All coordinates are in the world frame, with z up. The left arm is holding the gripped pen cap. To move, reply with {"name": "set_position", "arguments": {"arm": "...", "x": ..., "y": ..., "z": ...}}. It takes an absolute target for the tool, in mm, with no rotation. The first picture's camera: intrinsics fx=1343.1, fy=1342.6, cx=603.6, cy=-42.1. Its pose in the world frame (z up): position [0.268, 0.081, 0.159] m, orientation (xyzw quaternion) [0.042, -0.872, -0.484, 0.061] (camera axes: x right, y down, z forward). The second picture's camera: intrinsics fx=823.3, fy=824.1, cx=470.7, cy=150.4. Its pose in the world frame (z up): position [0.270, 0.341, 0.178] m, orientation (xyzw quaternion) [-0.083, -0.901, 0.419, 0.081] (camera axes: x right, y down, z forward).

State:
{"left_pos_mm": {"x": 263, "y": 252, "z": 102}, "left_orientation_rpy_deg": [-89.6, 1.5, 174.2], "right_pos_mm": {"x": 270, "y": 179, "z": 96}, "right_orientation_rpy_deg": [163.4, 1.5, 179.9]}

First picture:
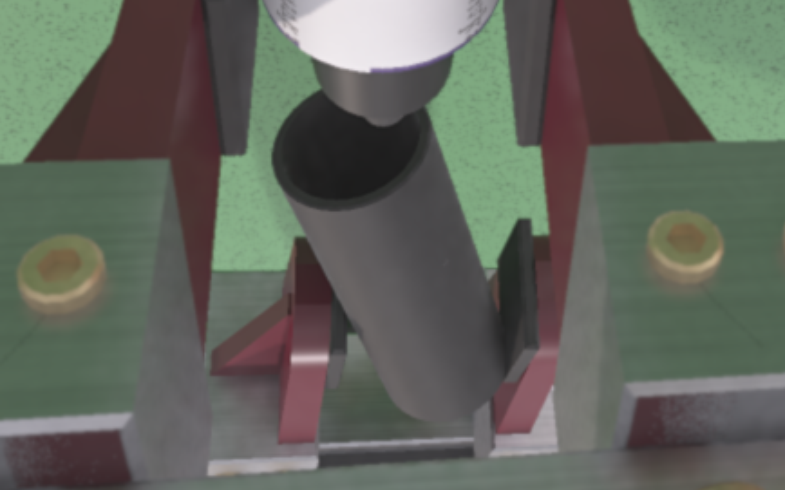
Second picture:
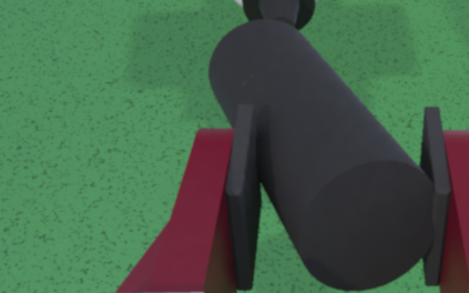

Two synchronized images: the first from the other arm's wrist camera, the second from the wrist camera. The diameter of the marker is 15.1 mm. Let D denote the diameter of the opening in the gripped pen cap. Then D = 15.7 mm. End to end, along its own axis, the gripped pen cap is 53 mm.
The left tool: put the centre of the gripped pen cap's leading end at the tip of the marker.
{"name": "set_position", "arguments": {"arm": "left", "x": 259, "y": 241, "z": 103}}
